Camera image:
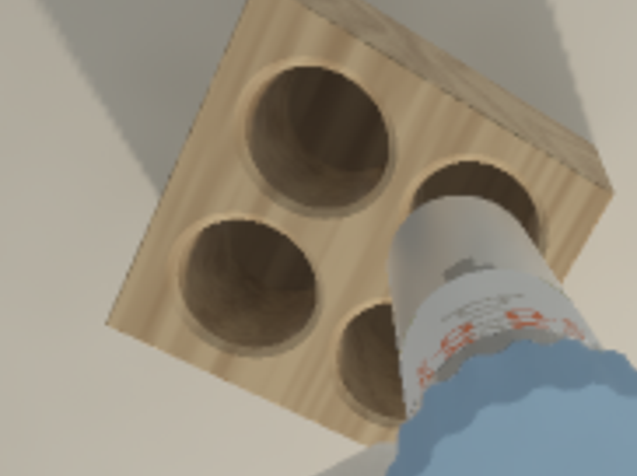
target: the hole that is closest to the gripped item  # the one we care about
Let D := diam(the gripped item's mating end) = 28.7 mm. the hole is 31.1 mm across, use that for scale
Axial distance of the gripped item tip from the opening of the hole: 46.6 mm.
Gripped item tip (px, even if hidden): (462, 268)
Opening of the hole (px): (474, 230)
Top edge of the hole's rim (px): (467, 162)
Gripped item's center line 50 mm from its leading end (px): (493, 348)
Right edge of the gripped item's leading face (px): (528, 263)
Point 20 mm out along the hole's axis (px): (470, 250)
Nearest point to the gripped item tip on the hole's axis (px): (465, 282)
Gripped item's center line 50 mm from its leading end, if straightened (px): (447, 351)

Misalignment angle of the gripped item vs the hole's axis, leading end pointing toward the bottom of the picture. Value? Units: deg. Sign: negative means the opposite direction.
0

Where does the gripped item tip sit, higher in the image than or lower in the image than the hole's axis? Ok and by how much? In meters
Higher, 0.003 m

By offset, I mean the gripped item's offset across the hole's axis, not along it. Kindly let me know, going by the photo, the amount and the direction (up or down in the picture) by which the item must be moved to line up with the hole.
Down, 3 mm

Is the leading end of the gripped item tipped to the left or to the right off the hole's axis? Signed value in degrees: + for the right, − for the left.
-8
